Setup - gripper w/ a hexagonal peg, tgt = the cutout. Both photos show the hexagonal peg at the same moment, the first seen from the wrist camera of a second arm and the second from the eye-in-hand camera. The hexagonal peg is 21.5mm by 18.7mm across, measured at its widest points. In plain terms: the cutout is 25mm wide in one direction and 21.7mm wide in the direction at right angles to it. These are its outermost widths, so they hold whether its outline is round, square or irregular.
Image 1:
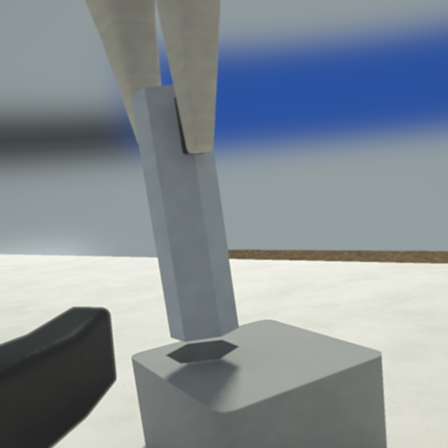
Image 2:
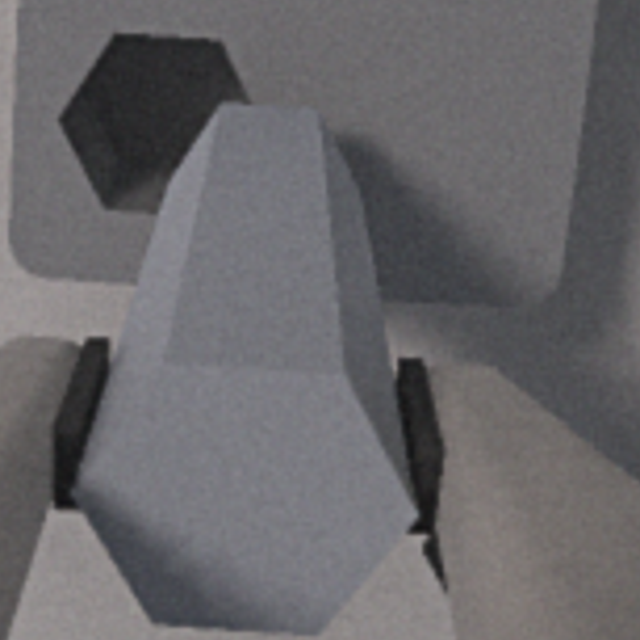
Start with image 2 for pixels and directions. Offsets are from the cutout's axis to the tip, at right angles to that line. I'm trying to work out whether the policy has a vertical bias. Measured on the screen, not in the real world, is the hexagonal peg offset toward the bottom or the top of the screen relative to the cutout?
Bottom
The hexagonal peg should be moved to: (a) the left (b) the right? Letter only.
a
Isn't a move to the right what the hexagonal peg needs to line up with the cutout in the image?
No
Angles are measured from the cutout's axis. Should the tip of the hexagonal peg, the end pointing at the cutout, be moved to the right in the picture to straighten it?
No
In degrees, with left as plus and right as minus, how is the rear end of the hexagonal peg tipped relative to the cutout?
+4°
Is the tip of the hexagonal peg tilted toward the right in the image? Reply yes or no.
yes
